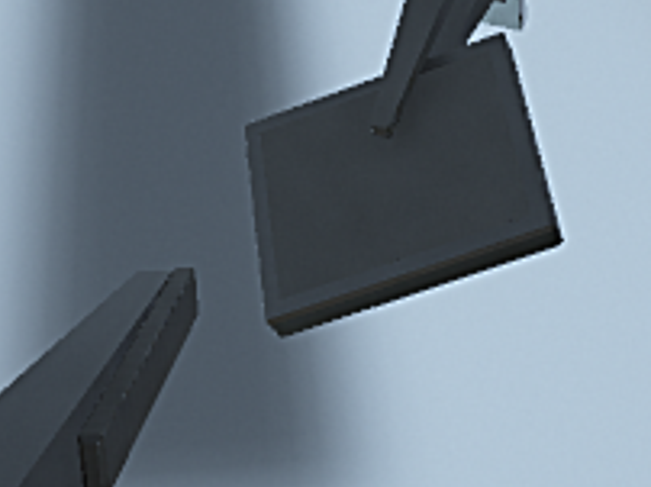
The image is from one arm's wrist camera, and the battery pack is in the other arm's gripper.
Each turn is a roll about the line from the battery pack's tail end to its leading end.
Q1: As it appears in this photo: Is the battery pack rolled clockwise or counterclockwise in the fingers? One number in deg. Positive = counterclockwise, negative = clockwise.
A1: 13
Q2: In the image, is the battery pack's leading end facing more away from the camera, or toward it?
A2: Toward
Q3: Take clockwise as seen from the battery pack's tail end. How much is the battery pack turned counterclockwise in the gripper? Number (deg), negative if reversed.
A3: -13
